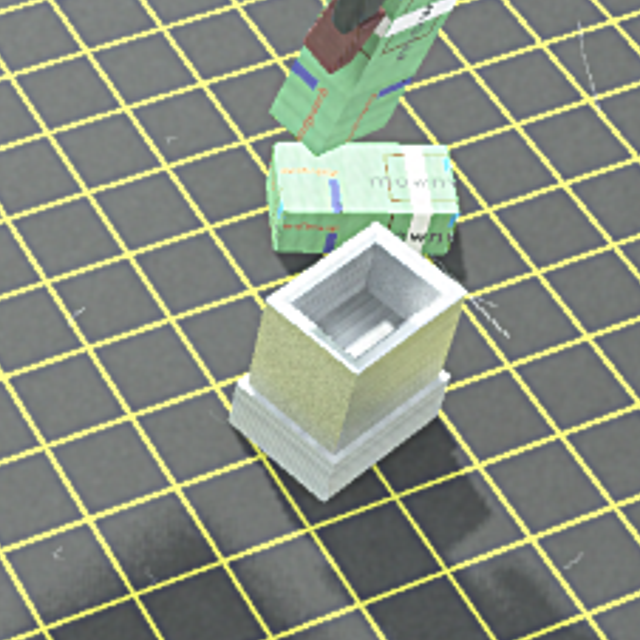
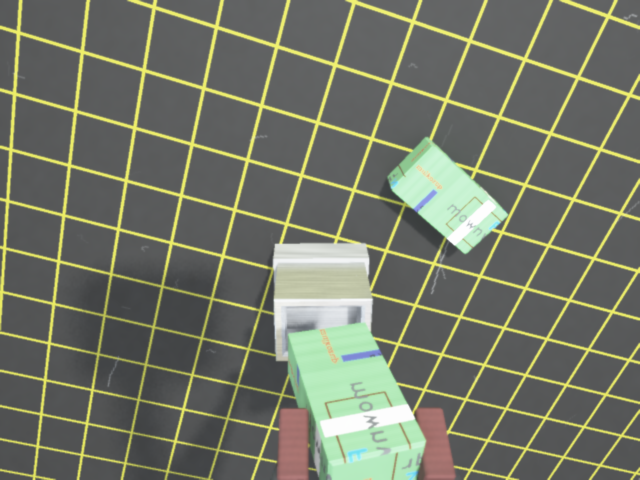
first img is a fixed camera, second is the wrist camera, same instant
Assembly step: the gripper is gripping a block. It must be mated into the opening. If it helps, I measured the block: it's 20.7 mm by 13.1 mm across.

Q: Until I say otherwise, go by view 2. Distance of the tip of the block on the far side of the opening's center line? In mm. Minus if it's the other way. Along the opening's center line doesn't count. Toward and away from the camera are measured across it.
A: -19
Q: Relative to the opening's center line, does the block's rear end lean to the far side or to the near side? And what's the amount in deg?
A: 7 deg to the far side
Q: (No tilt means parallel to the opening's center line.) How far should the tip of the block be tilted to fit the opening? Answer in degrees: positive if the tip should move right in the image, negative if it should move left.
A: +13°
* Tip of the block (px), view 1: (325, 122)
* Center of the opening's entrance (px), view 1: (367, 294)
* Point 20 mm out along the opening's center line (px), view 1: (386, 224)
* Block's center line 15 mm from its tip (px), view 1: (359, 61)
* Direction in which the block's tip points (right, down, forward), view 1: [-0.27, 0.58, 0.77]
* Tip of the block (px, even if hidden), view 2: (325, 345)
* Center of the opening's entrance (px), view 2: (323, 331)
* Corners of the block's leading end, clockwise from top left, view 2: (290, 333), (361, 322), (358, 355), (290, 366)
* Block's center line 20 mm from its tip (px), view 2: (348, 402)
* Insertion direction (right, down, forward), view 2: [-0.02, -0.43, 0.90]
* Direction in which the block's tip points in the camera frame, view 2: [-0.26, -0.51, 0.82]
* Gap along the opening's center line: 33 mm
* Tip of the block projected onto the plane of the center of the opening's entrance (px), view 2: (322, 283)
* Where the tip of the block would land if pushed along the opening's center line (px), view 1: (298, 241)
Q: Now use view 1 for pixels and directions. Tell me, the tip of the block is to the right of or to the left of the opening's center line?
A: Left
